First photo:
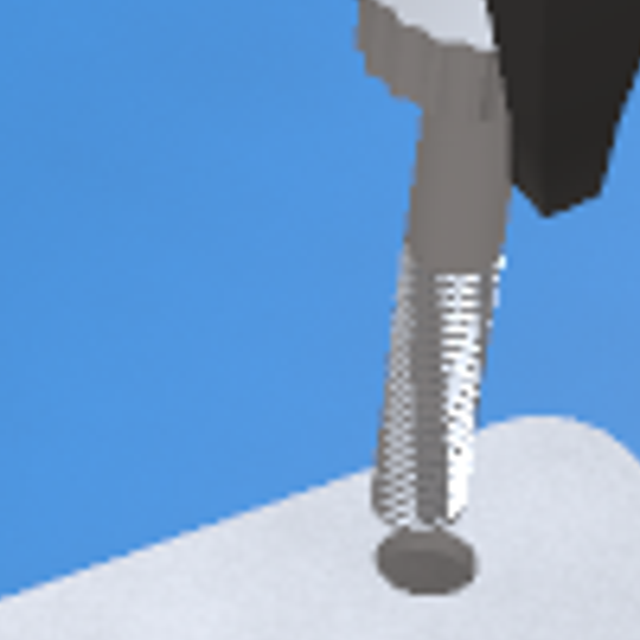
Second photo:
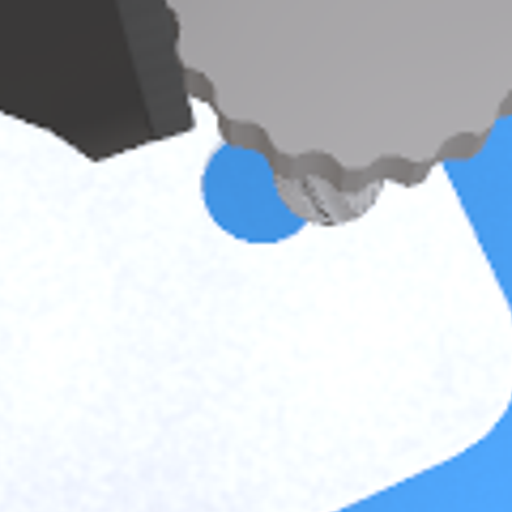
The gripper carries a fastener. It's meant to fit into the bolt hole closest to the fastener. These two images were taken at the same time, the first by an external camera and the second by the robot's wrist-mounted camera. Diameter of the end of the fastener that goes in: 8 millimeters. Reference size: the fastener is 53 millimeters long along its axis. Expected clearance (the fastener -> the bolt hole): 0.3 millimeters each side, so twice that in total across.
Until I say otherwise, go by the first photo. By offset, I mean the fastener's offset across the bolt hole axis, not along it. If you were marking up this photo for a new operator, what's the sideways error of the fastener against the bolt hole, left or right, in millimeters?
Left, 1.5 mm
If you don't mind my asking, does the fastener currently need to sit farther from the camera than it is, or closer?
closer
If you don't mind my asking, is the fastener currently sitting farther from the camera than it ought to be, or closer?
farther
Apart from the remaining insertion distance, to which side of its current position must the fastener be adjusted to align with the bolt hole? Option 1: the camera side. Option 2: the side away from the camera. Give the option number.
1
